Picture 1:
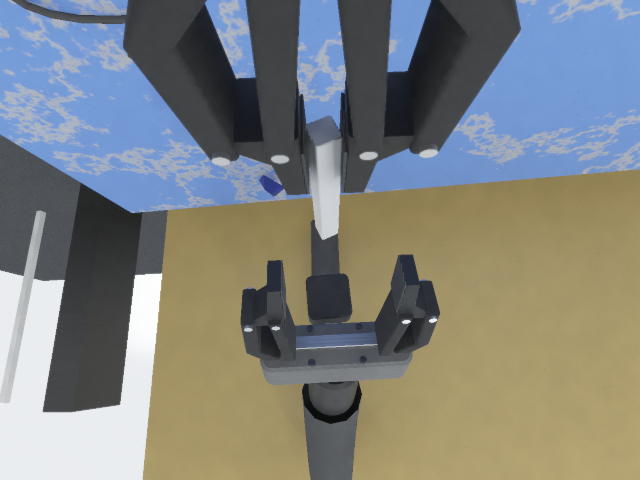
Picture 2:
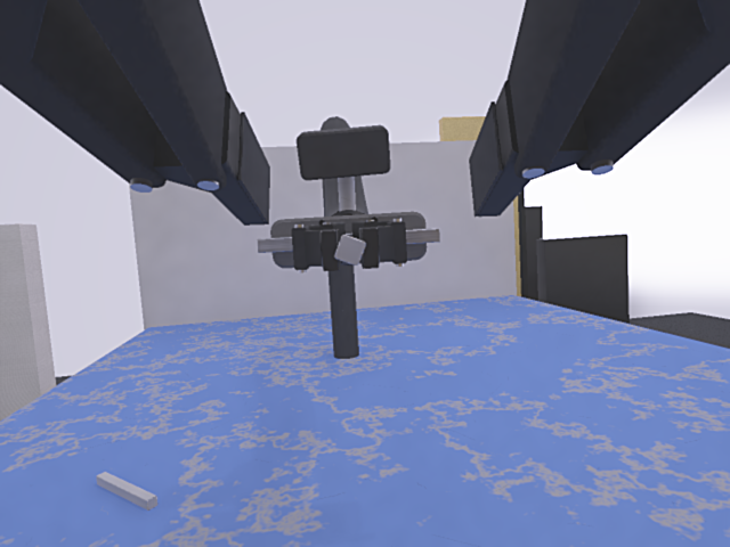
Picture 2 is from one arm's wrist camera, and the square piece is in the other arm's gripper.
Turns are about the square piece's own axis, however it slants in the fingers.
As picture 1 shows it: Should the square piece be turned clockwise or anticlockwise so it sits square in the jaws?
clockwise
